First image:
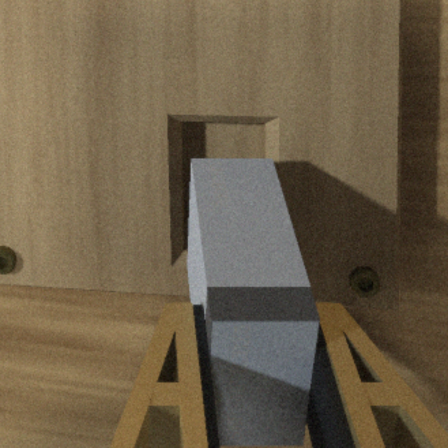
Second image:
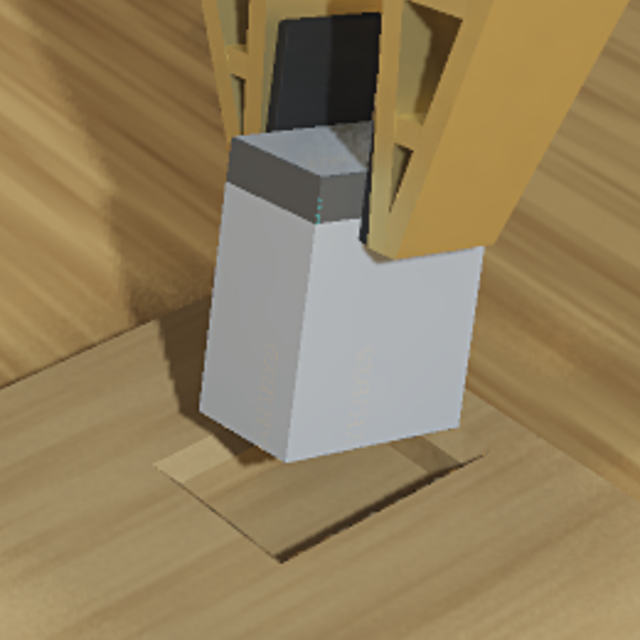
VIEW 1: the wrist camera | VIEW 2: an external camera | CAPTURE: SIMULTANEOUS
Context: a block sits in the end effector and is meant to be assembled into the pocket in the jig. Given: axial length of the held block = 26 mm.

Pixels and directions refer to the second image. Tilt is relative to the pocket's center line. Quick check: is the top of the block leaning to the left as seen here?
No.
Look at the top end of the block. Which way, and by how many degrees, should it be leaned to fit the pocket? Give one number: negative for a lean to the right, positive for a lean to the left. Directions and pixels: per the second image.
+4°
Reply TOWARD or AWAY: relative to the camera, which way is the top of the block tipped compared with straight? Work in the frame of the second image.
AWAY
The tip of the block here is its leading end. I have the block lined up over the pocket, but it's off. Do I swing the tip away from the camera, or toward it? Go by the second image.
Away from the camera.
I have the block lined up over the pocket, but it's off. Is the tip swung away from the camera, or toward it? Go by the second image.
Toward the camera.
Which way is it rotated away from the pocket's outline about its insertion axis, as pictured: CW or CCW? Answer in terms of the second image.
CW
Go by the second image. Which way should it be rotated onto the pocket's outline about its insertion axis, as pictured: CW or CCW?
CCW
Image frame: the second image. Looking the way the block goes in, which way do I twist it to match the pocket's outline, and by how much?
Counterclockwise, 3°
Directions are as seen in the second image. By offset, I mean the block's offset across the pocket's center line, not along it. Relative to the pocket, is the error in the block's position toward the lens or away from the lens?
Away from the lens
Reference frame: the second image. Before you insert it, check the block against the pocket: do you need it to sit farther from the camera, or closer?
Closer
